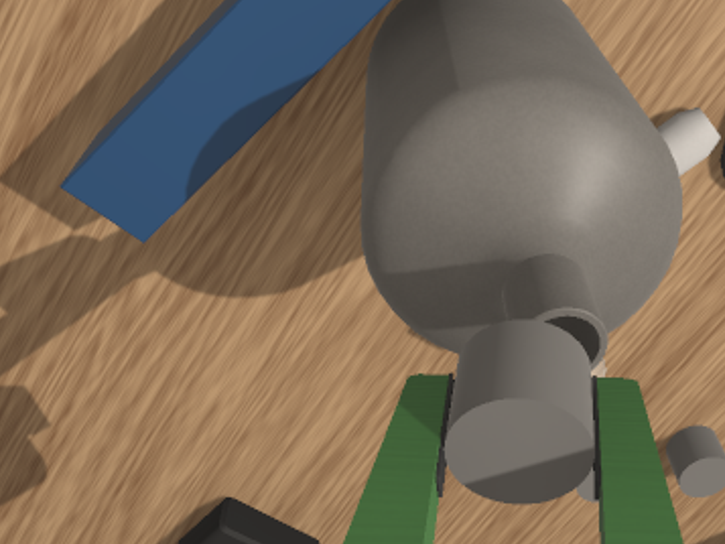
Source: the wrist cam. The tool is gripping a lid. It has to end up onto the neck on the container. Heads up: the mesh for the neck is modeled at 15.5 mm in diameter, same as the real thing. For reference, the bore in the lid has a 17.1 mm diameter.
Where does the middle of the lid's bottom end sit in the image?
[524, 371]
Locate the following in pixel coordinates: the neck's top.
[562, 347]
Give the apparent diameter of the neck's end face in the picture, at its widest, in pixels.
95 px
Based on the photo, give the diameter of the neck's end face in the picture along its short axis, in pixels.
73 px
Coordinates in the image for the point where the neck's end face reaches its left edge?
[515, 360]
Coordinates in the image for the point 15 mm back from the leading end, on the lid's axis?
[520, 441]
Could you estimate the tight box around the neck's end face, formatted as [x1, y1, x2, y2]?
[515, 308, 608, 384]
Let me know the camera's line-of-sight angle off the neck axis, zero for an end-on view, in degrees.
40°
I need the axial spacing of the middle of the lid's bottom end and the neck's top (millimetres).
3.4 mm
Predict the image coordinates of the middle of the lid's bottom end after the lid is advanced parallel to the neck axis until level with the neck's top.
[521, 357]
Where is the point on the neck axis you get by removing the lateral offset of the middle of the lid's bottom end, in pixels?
[565, 361]
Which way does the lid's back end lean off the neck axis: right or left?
left
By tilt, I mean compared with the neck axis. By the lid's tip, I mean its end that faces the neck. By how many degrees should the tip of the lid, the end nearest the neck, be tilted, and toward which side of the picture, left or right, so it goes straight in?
11° to the left
